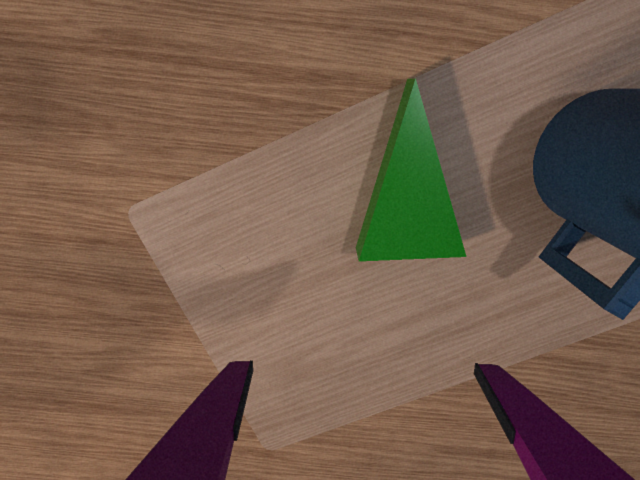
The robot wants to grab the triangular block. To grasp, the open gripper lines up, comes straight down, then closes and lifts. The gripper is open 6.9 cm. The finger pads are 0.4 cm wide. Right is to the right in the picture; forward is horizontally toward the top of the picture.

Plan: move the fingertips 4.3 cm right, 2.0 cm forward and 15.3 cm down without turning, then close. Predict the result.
It's held firmly, and lifts cleanly.

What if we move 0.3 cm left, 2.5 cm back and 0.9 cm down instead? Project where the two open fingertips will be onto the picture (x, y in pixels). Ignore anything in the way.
(250, 412) and (449, 414)

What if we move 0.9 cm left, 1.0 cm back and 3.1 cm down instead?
(241, 342) and (422, 344)

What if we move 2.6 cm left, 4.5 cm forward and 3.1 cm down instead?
(184, 201) and (385, 204)
